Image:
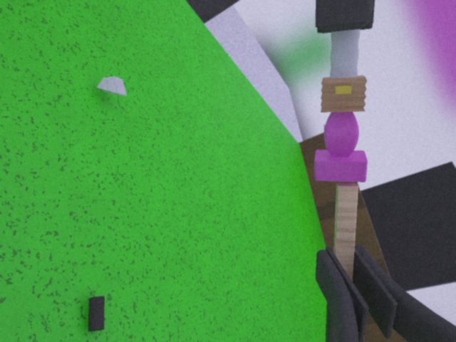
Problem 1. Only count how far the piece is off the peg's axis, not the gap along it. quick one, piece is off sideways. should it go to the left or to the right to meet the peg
to the right

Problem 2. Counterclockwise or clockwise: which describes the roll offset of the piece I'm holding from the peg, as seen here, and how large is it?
Clockwise, 9°.

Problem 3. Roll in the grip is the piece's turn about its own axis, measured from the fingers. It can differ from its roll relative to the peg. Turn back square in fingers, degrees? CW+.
+10°

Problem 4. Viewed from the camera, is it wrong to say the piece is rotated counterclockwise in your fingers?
No

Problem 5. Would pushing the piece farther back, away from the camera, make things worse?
Yes

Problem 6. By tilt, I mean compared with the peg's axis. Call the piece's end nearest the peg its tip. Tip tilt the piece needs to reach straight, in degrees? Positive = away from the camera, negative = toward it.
-5°
